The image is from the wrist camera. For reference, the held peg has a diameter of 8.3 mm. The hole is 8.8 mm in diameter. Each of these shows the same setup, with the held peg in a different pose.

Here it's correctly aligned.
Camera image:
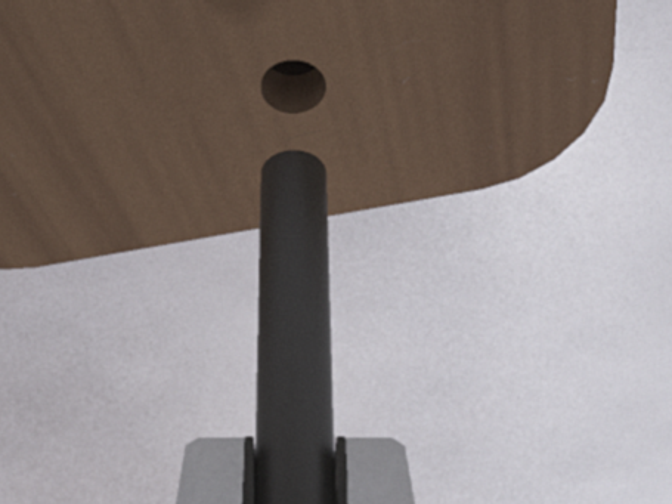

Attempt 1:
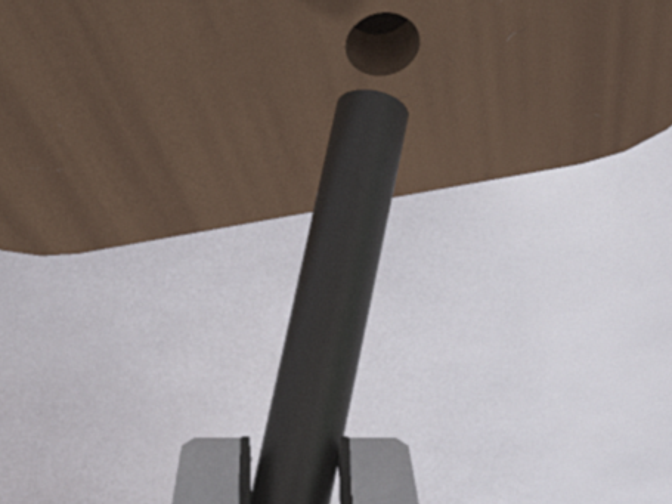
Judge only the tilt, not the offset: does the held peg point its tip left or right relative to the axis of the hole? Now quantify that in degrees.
right, 14°
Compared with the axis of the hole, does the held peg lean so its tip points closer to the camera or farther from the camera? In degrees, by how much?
closer, 16°
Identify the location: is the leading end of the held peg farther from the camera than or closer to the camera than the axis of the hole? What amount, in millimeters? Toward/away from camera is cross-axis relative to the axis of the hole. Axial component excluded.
farther, 0.4 mm
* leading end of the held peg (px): [372, 111]
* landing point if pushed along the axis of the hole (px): [368, 49]
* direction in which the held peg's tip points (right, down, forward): [0.21, -0.96, 0.20]

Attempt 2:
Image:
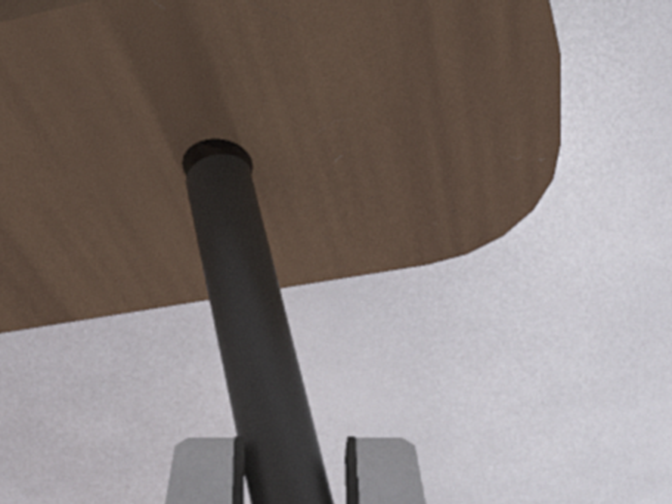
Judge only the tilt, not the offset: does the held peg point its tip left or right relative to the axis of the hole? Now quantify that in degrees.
left, 11°
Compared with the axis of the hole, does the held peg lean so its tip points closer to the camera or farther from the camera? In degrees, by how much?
farther, 1°
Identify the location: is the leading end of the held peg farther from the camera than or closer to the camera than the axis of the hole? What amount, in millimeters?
farther, 1.4 mm
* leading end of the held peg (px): [218, 179]
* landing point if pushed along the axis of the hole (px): [218, 174]
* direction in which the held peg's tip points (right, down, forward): [-0.20, -0.85, 0.48]

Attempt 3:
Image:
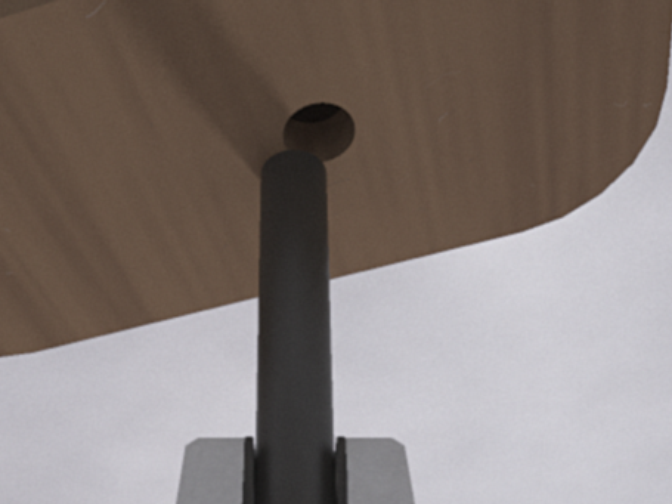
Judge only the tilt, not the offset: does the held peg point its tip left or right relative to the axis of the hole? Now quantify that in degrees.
right, 5°
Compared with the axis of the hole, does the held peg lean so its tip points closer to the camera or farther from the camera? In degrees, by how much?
closer, 4°
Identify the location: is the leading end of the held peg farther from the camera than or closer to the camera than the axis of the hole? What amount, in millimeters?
farther, 5.1 mm
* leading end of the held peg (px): [293, 175]
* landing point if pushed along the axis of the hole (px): [293, 171]
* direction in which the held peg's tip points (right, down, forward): [0.00, -0.87, 0.49]

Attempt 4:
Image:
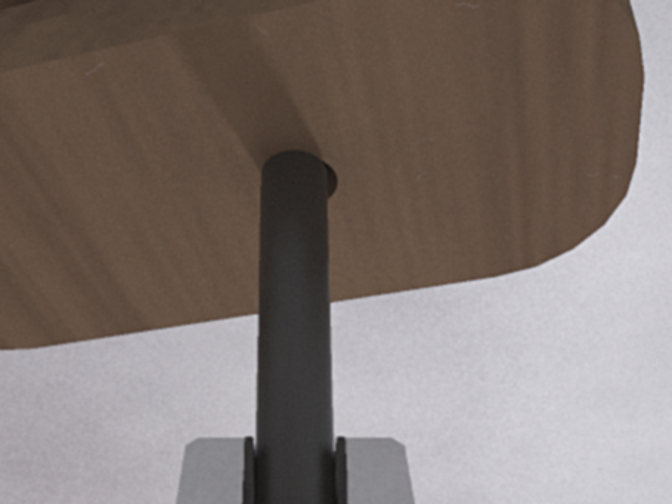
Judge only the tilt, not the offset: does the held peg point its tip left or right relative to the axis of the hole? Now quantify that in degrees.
0°
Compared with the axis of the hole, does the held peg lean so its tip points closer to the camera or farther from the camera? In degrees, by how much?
0°
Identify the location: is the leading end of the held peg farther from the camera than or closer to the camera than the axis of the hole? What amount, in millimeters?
closer, 2.7 mm
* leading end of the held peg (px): [293, 175]
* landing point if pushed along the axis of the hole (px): [293, 166]
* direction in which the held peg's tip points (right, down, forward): [0.00, -0.87, 0.49]
